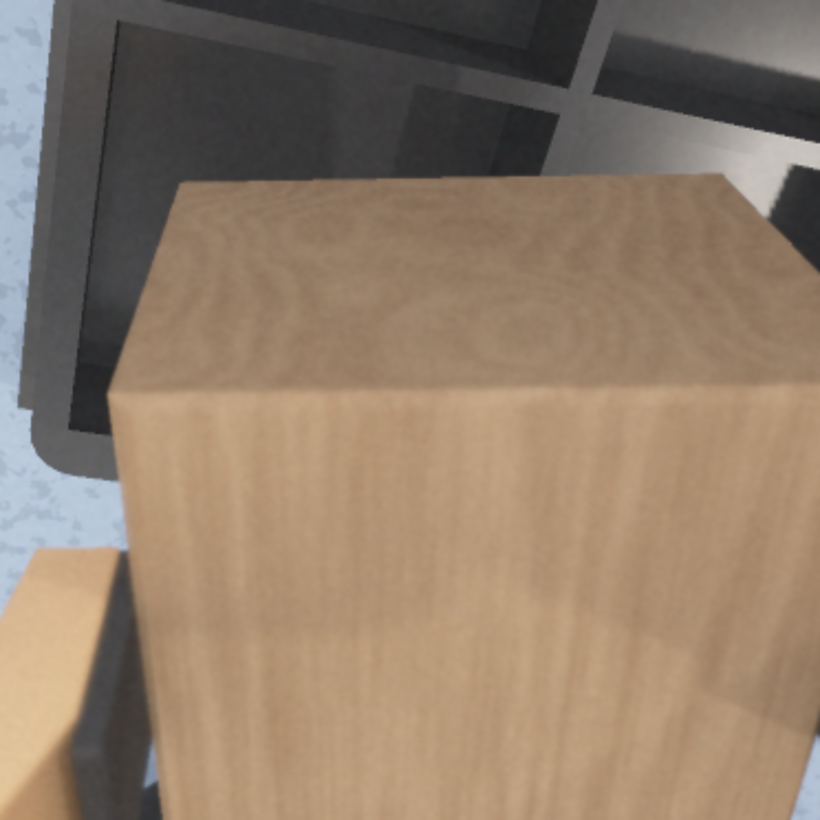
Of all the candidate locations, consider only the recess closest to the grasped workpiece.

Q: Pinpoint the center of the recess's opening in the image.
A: (298, 281)
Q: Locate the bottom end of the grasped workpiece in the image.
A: (437, 413)
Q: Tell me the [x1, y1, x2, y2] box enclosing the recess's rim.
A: [67, 19, 560, 482]
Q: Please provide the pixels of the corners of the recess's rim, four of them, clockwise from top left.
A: (116, 19), (560, 114), (438, 482), (67, 429)
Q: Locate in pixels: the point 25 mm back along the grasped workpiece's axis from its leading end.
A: (457, 526)
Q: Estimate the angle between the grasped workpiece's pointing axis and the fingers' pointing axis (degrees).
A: 0
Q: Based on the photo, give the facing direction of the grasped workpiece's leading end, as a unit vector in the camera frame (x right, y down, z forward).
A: [0.01, -0.55, 0.83]
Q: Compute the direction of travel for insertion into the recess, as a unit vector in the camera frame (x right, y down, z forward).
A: [-0.09, -0.57, 0.82]
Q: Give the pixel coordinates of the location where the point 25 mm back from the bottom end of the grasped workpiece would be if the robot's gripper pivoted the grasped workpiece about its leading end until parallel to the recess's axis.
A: (480, 529)
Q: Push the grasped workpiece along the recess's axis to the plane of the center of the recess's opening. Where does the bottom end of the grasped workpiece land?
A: (397, 305)
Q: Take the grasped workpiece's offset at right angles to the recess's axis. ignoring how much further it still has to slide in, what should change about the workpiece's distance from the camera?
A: make it closer
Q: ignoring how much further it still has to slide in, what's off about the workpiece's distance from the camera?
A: it's too far
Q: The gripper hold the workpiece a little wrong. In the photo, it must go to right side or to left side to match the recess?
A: Left side
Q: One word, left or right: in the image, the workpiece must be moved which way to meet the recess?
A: left
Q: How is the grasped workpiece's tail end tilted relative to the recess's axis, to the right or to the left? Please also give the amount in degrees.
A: 5° left
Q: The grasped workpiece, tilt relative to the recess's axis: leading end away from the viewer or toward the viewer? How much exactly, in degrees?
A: 3° away
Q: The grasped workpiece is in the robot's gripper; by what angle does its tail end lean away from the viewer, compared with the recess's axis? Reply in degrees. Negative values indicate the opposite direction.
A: -3
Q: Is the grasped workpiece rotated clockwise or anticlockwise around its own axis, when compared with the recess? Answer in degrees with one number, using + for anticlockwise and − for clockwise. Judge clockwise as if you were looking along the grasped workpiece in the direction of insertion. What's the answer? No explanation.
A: 14
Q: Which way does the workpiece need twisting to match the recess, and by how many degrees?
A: Clockwise, 14°
